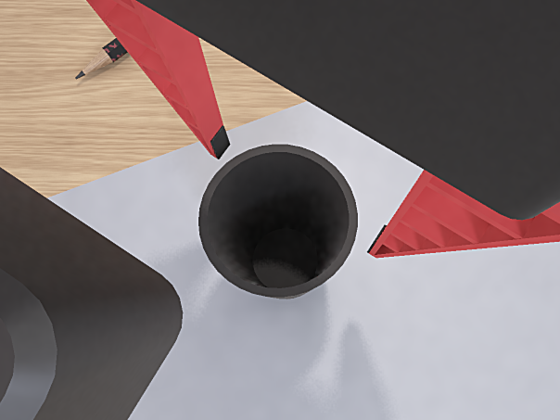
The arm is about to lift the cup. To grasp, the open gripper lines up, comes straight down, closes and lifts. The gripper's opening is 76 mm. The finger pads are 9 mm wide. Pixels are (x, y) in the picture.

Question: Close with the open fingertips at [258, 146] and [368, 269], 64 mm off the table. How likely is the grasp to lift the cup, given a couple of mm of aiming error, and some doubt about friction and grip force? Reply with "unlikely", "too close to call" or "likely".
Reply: too close to call
